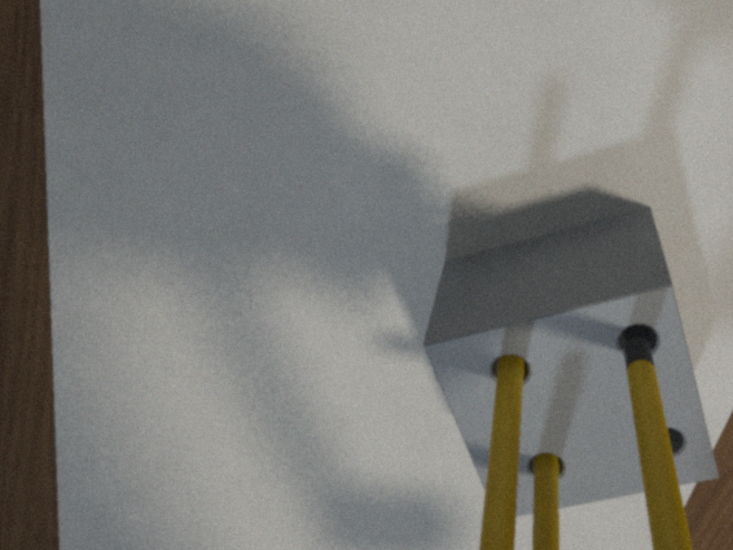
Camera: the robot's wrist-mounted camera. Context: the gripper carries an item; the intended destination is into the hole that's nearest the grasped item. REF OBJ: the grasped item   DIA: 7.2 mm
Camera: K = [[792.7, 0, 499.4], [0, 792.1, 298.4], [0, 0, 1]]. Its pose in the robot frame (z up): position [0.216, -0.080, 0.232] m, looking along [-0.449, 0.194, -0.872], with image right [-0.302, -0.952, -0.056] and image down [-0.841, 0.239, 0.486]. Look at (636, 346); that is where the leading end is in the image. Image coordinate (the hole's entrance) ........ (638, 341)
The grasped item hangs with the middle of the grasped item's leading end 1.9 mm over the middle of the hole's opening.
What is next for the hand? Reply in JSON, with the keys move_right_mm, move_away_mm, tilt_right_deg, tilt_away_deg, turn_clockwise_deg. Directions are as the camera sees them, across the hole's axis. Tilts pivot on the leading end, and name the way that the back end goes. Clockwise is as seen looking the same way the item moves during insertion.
{"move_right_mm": 0.7, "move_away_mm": -0.3, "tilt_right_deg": 0, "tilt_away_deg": 0, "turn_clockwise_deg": 0}

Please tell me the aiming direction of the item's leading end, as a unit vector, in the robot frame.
[0.00, 0.00, -1.00]

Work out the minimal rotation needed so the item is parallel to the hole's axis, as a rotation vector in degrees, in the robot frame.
[0, 0, 0]

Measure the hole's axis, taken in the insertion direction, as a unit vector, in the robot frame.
[0.00, 0.00, -1.00]

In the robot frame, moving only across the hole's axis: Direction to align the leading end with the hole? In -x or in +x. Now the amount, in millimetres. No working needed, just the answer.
0 mm

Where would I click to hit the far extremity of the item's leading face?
(638, 354)

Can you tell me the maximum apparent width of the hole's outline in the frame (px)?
39 px

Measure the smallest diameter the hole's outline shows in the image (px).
32 px

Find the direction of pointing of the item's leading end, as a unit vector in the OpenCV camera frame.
[0.06, -0.49, 0.87]

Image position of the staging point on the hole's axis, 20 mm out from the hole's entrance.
(646, 385)

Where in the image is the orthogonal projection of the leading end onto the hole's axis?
(639, 345)

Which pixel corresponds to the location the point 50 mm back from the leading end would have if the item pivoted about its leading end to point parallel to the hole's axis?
(659, 475)

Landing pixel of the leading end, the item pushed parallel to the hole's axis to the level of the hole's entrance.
(636, 342)
